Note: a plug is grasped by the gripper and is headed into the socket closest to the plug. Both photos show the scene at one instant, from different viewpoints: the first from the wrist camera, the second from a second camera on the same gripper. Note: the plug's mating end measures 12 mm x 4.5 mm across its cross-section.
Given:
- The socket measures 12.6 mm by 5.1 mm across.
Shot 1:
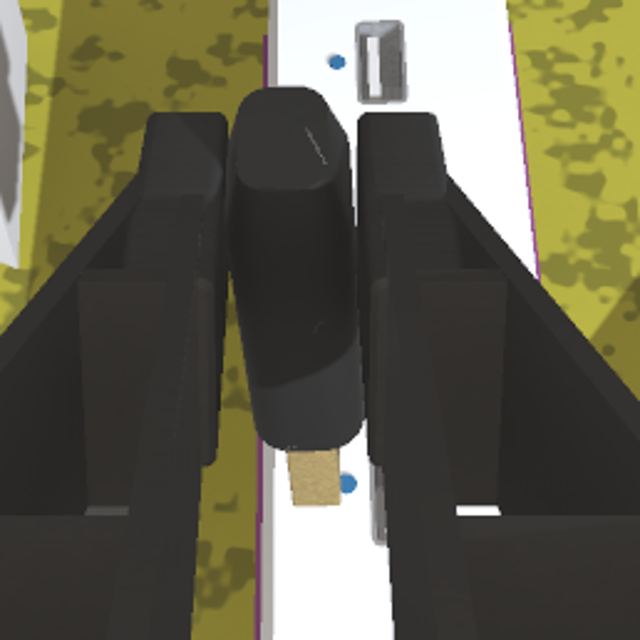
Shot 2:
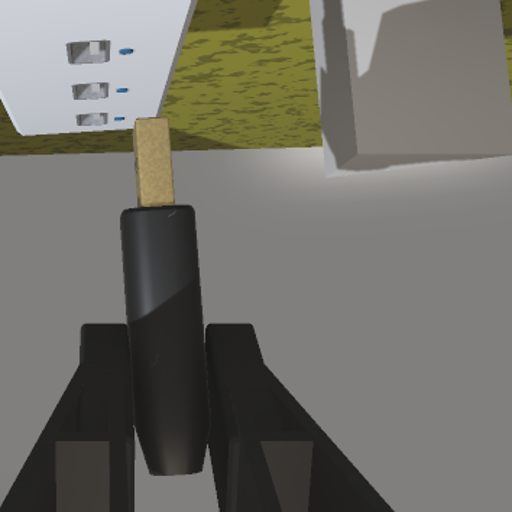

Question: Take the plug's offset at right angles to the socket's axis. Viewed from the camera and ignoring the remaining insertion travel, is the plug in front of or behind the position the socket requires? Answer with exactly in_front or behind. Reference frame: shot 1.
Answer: in_front
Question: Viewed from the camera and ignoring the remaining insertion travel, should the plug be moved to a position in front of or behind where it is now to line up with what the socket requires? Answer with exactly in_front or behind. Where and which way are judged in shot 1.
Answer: behind
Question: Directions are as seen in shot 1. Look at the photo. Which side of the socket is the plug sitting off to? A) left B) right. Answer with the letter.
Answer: A
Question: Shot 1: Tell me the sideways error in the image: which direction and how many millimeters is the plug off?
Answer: Left, 8 mm
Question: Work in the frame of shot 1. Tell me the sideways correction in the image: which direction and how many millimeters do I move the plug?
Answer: Right, 8 mm
